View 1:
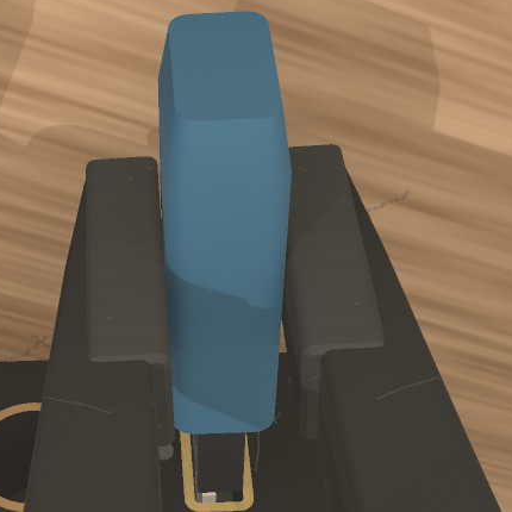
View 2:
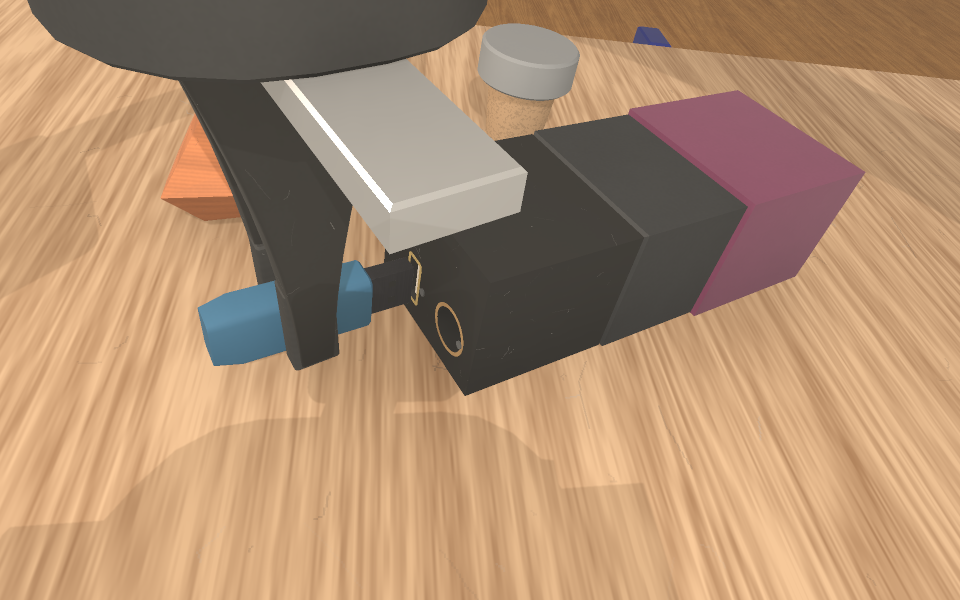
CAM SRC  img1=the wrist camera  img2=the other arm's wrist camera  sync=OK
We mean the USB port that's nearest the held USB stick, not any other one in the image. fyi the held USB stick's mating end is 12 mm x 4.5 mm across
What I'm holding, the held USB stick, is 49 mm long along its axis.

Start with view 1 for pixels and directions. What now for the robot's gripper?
It's lined up and straight, so slide it straight in.
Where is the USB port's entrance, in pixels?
(214, 450)
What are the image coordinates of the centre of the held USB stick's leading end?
(215, 442)
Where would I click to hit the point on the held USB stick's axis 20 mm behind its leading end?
(218, 312)
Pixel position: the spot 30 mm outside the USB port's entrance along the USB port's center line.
(221, 246)
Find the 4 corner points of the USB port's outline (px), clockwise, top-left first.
(187, 402), (233, 400), (243, 501), (195, 503)
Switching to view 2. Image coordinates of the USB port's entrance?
(413, 278)
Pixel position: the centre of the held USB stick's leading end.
(408, 279)
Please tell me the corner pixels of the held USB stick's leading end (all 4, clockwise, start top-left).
(406, 256), (414, 267), (410, 302), (402, 291)
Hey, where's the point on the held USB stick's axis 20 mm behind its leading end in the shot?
(332, 301)
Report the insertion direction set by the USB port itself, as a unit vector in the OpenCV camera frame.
[0.85, -0.26, 0.45]
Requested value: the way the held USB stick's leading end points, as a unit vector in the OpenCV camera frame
[0.85, -0.27, 0.46]
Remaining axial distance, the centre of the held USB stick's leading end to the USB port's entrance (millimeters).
1 mm
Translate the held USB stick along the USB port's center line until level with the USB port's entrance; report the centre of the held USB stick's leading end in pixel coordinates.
(413, 278)
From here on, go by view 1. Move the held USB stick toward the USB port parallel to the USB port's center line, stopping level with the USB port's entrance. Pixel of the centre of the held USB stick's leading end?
(215, 450)
